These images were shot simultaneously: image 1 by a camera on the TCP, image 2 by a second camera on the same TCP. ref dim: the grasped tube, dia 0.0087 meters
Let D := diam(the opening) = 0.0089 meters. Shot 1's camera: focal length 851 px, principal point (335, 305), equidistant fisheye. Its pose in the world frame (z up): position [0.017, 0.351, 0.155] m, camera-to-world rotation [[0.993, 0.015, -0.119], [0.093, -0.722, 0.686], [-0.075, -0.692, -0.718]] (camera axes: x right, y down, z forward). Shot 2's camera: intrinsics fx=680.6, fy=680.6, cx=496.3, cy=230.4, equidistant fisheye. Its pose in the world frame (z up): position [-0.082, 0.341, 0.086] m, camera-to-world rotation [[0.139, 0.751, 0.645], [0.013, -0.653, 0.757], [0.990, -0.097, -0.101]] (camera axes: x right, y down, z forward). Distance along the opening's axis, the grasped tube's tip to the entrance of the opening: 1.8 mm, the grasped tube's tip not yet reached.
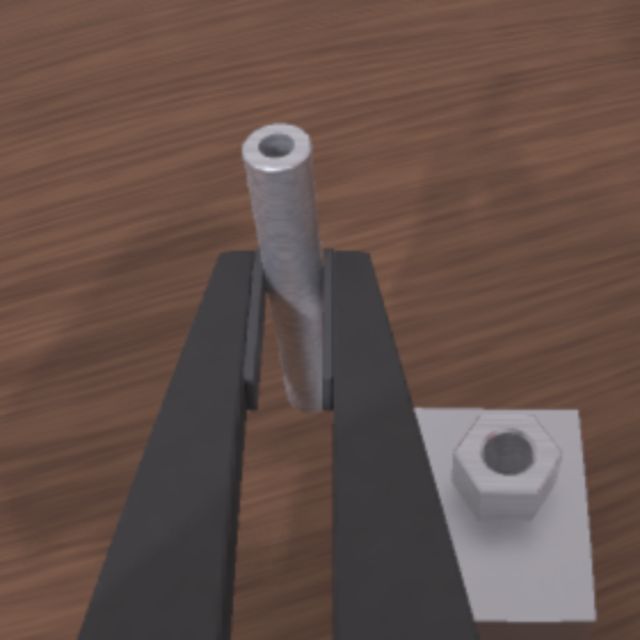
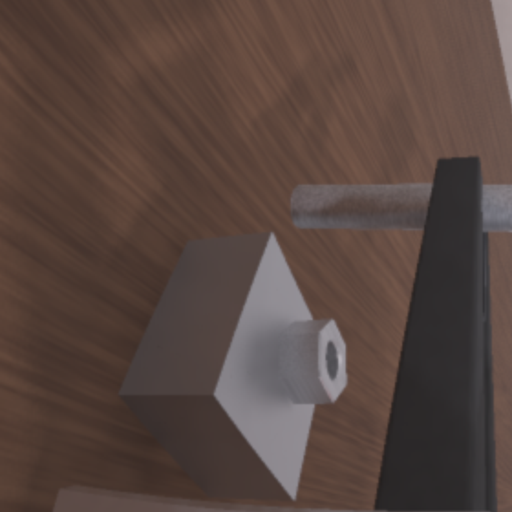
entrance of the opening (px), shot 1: (508, 451)
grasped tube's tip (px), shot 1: (310, 392)
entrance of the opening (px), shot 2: (334, 360)
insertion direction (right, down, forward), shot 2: [-0.99, 0.10, 0.10]
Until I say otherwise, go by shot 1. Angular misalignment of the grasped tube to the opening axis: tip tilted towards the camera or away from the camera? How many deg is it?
7 degrees away
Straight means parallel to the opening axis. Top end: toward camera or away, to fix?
away
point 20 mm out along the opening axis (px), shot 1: (519, 379)
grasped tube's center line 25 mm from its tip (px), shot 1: (299, 311)
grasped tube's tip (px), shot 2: (300, 206)
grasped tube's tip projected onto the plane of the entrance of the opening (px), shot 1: (311, 398)
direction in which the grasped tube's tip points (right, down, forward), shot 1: [0.05, 0.59, 0.80]
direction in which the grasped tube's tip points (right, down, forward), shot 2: [-0.98, -0.02, 0.17]
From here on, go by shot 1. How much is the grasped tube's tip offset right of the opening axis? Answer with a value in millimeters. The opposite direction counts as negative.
-35
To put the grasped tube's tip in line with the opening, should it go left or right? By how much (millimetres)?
35 mm right
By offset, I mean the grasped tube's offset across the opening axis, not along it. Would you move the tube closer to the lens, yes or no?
Yes
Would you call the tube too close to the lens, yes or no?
No
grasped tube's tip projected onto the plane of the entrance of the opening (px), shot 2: (291, 207)
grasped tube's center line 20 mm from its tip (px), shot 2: (393, 207)
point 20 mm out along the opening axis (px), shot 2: (420, 355)
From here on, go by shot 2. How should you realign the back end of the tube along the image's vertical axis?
Tilt it up
